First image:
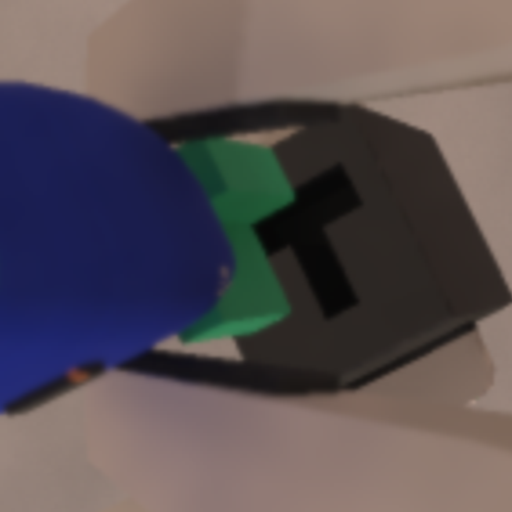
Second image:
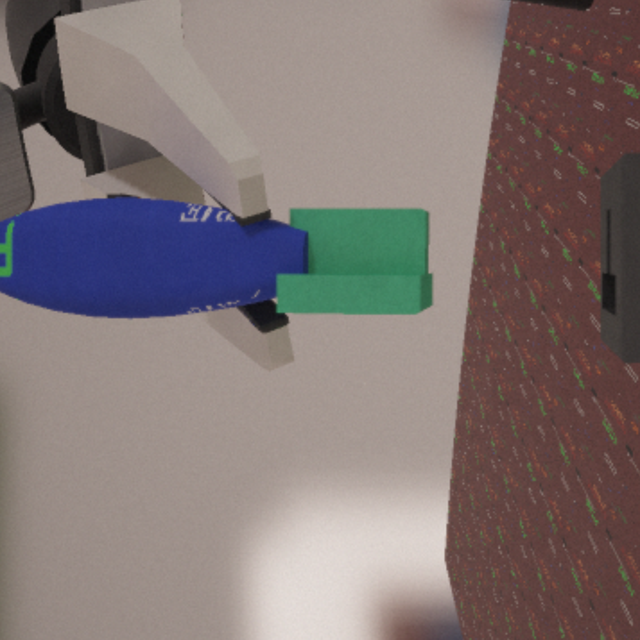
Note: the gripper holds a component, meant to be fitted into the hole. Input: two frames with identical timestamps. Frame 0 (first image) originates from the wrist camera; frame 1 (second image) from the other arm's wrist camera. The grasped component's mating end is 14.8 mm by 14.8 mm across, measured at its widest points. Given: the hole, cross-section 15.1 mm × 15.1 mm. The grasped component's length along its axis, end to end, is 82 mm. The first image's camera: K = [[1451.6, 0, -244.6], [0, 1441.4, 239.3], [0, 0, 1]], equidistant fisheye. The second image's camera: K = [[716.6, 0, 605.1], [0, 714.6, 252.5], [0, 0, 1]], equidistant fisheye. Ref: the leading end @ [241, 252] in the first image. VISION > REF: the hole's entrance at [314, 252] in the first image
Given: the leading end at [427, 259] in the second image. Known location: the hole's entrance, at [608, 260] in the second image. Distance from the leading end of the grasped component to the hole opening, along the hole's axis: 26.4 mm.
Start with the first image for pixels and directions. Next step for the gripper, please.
It's lined up and straight, so slide it straight in.
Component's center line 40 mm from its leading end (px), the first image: [65, 255]
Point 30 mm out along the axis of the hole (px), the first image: [229, 252]
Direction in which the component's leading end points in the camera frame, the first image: [0.61, 0.00, 0.79]
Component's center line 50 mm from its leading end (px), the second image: [125, 258]
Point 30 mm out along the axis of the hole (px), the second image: [402, 259]
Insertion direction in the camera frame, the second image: [0.99, 0.00, 0.12]
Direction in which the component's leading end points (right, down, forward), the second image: [0.99, 0.00, 0.12]
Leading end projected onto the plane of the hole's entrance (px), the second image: [608, 260]
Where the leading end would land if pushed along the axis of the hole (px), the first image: [314, 252]
